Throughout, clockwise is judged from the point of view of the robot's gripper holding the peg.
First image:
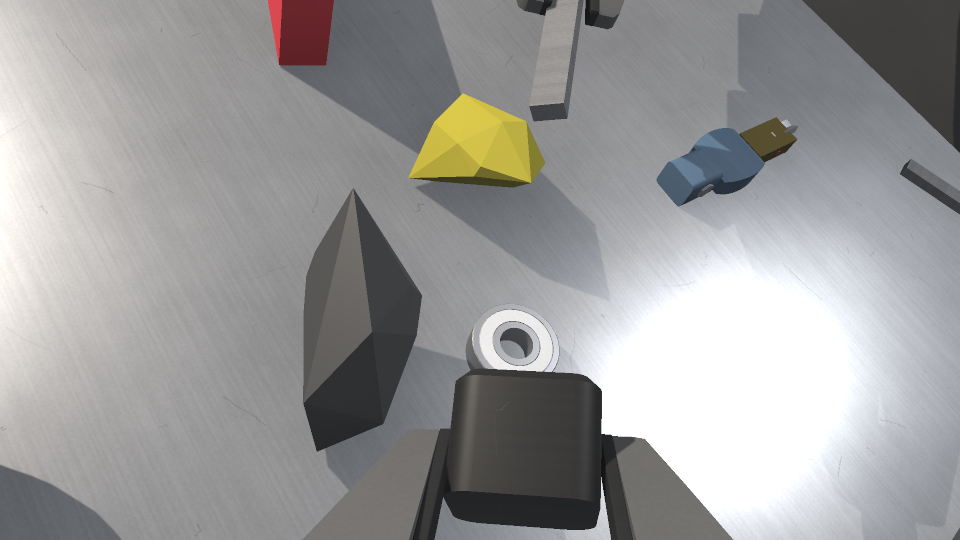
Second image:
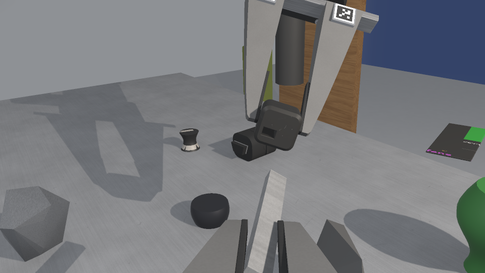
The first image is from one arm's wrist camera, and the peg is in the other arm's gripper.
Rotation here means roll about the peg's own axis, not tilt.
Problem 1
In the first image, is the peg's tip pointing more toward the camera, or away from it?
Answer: toward
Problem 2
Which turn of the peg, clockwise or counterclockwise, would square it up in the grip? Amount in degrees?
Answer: counterclockwise, 28°
